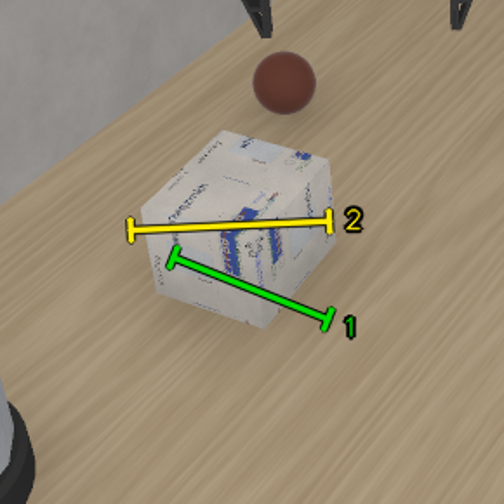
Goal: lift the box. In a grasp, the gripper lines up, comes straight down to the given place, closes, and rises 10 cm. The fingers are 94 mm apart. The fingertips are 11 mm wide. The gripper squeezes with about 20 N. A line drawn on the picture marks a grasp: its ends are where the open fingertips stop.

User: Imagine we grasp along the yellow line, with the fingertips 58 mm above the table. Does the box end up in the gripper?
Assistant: No.
